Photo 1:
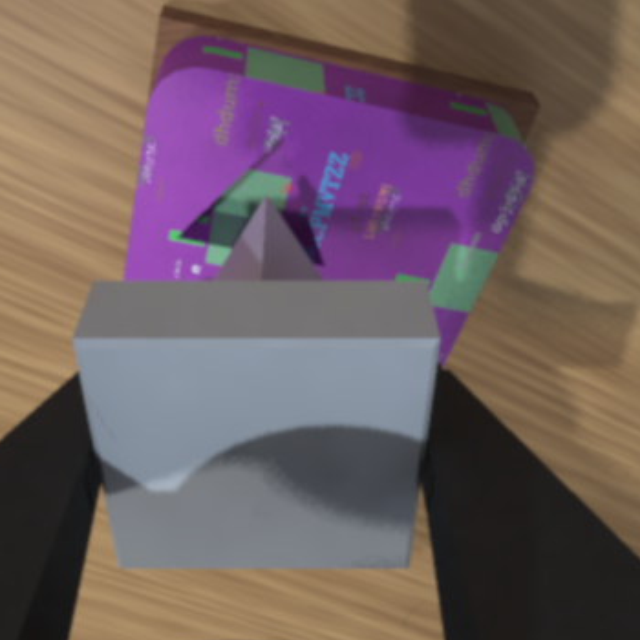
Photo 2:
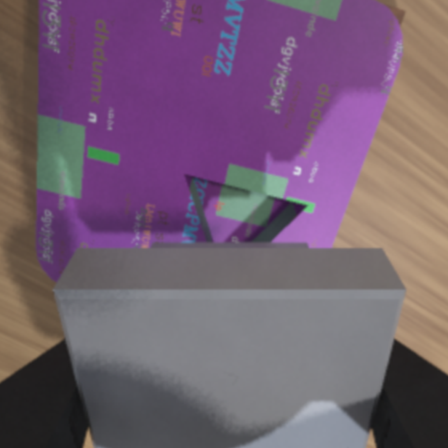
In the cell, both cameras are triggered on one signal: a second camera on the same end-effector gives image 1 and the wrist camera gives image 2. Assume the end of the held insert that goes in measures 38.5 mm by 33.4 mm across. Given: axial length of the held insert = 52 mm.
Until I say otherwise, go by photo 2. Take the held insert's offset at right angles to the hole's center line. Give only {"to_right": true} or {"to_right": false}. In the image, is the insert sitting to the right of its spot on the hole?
{"to_right": false}

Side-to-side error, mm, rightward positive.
-2.7 mm
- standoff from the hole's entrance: 3.29 cm
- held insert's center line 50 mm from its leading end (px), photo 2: (229, 411)

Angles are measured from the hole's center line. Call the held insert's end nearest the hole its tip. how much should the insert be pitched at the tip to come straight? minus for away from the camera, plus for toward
-4°
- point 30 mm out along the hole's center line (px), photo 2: (239, 262)

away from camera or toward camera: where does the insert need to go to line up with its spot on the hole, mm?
toward camera, 3.7 mm

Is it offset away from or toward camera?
Away
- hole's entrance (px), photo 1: (260, 216)
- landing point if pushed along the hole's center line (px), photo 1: (271, 203)
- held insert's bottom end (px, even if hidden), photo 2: (229, 280)
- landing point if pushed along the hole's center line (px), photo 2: (230, 237)

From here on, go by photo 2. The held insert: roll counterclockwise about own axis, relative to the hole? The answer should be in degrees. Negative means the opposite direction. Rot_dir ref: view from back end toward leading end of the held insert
14

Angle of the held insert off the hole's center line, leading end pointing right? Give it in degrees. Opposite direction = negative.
0
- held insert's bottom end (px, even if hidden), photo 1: (268, 285)
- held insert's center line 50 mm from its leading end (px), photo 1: (260, 460)
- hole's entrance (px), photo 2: (238, 225)
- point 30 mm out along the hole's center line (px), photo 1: (257, 290)
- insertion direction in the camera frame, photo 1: [0.00, -0.62, 0.79]

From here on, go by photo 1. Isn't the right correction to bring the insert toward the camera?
No

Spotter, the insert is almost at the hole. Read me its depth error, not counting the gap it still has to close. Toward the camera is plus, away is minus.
+3.9 mm
